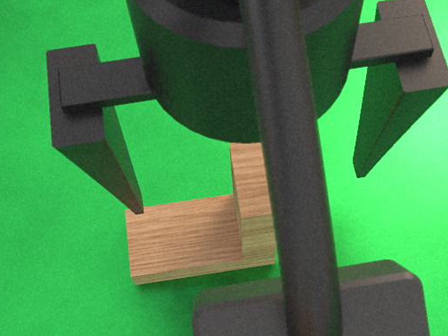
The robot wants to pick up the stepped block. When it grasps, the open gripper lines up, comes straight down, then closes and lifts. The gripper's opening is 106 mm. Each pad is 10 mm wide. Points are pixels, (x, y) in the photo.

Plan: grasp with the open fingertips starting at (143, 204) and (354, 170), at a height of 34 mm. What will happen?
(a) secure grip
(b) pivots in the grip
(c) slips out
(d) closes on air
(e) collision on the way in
a
